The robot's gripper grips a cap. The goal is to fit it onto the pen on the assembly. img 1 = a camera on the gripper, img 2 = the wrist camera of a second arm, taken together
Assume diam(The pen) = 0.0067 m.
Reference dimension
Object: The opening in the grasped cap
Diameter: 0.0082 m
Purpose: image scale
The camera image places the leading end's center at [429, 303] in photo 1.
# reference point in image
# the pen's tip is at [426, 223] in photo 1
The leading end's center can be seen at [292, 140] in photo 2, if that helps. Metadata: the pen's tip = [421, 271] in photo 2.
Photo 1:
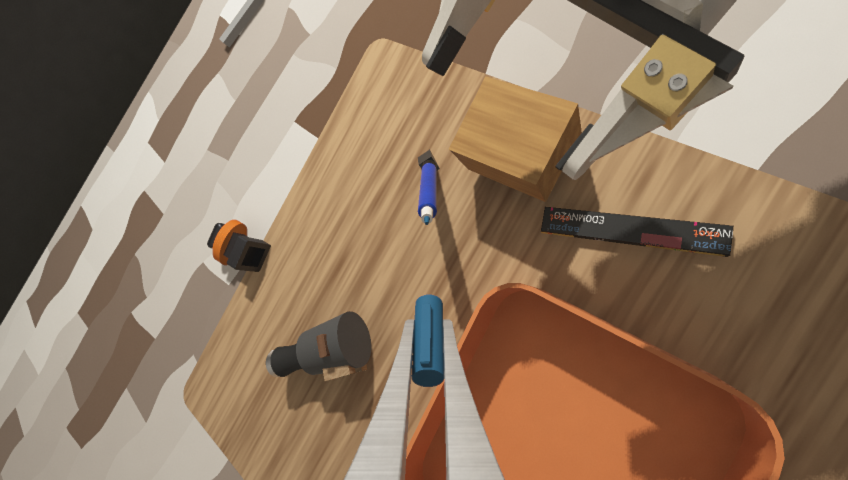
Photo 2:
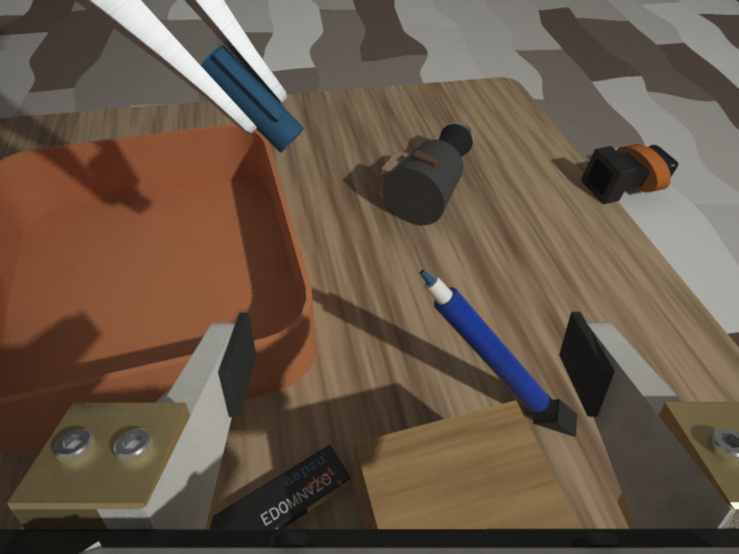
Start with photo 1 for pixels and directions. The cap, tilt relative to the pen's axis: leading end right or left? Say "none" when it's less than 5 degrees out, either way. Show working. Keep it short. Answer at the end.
Leading end at [429, 303]
30 mm back along its center line: [428, 373]
If it were straight, that would be at [427, 361]
The difference has a component of 0.8 px right
At about 3.07 px/mm, that's 0.8 / 3.07 = 0.3 mm
Its rear end leans asin(0.3 / 30) = 1° that way, so its leading end points left
So: none
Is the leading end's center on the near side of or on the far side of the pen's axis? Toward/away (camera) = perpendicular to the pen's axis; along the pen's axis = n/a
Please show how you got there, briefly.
Photo 1: leading end at [429, 303], pen at [426, 223]
Photo 2: leading end at [292, 140], pen at [421, 271]
Let g be the gap along the axis, d the offset away from photo 1's camera, and s the offset to the right in photo 1
s ≈ 2.3 mm
In photo 1 it looks 30.9 mm out along the axis: 0.44 g + 0.9 d - 0.01 s = 30.9
In photo 2 it looks 56.4 mm out along the axis: 0.87 g + 0.48 d - 0.11 s = 56.4
Solving: g = 63.2 mm, d = 3.5 mm
So: far side
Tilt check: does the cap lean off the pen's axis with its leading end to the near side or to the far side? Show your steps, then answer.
If it were straight, the cap would be seen about 38° from end-on
It's seen about 49° from end-on
Its rear end leans 49 - 38 = 11° to the far side, so its leading end points to the near side
So: near side
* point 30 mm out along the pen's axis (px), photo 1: [425, 252]
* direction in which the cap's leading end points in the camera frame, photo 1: [0.00, -0.63, 0.78]
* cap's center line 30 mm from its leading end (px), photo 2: [217, 64]
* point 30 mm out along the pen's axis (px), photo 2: [369, 212]
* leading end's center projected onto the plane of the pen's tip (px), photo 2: [413, 274]
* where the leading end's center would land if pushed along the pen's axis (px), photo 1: [430, 229]
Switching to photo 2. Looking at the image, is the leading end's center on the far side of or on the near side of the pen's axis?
far side
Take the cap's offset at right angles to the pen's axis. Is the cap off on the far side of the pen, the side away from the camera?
Yes
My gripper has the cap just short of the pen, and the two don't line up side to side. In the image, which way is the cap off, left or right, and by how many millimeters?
Left, 2.9 mm
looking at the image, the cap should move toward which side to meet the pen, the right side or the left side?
the right side
